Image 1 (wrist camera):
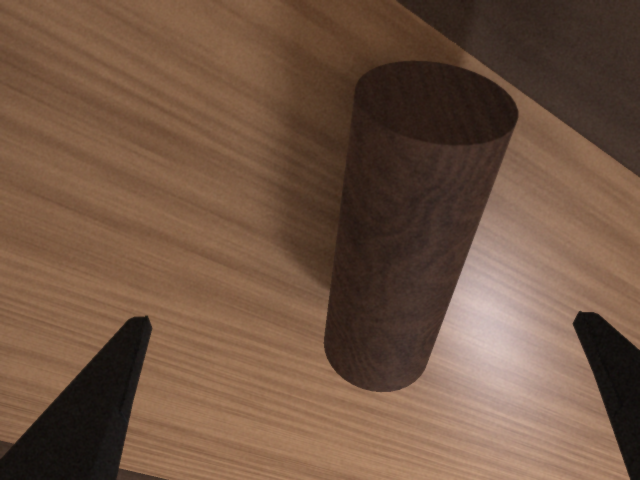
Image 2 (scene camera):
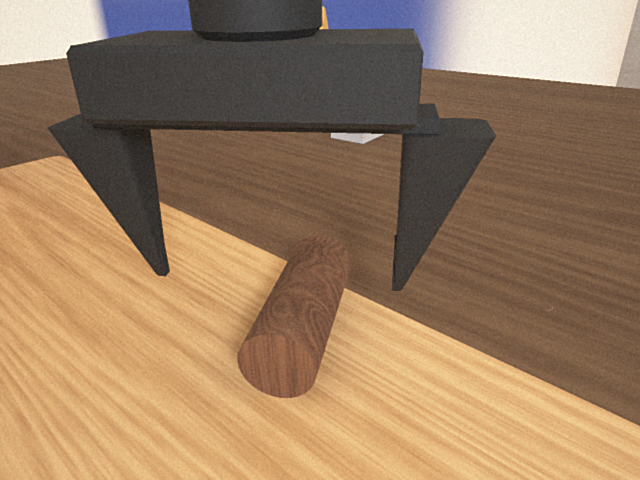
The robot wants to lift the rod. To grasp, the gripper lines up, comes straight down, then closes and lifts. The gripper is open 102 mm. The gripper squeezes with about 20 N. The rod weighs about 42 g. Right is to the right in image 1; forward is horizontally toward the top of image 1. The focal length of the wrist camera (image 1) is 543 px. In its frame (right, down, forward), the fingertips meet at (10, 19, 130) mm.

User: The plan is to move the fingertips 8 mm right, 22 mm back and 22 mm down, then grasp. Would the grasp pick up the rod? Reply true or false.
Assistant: true

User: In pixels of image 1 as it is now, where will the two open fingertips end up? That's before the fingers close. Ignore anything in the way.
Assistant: (210, 306) and (553, 302)

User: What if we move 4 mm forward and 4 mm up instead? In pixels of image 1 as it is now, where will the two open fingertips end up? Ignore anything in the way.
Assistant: (143, 323) and (586, 318)

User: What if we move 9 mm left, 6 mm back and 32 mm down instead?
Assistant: (147, 245) and (499, 241)
